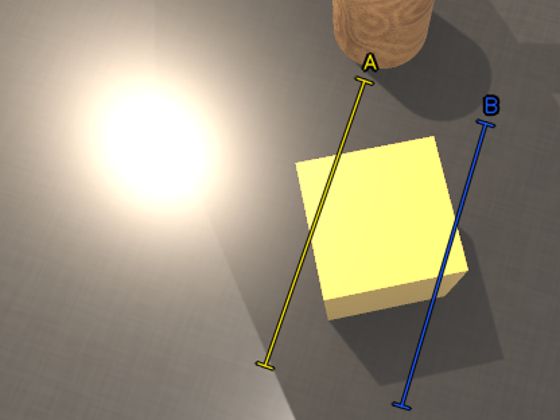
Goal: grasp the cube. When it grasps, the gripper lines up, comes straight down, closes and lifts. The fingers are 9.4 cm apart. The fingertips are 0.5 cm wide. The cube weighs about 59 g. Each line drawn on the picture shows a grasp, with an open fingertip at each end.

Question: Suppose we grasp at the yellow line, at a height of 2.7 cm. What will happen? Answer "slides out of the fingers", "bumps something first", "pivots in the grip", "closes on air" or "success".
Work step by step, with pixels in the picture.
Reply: Open fingertips: (265, 365) and (364, 80)
Way in: clear.
The fingers overlap it by 1.3 cm from their tips.
They meet a corner or a slope.
That's too steep for friction to hold.
Answer: slides out of the fingers
